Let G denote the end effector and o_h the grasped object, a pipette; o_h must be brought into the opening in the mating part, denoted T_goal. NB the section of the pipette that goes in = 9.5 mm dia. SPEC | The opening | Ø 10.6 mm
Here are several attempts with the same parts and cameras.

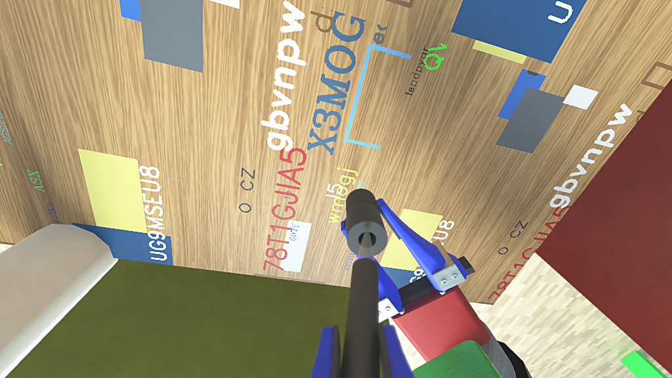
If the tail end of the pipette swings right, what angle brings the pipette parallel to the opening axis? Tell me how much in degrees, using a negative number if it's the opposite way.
8
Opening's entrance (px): (367, 239)
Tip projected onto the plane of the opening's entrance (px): (367, 228)

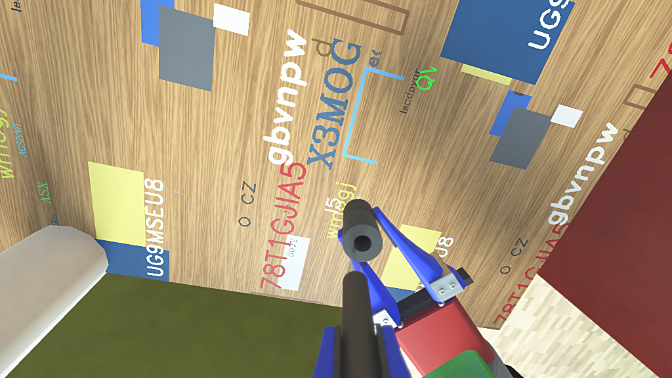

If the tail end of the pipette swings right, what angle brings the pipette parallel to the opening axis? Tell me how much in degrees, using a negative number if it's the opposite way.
0
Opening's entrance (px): (362, 243)
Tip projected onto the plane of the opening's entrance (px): (353, 252)
